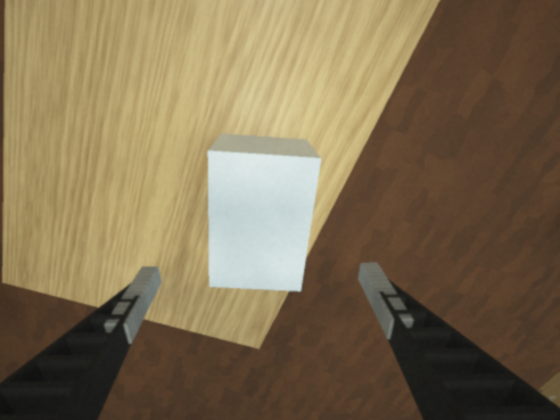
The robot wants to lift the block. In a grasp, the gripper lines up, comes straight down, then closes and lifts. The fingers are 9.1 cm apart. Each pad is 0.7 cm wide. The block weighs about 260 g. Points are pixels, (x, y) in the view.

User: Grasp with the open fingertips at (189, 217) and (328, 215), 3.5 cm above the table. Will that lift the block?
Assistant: Yes
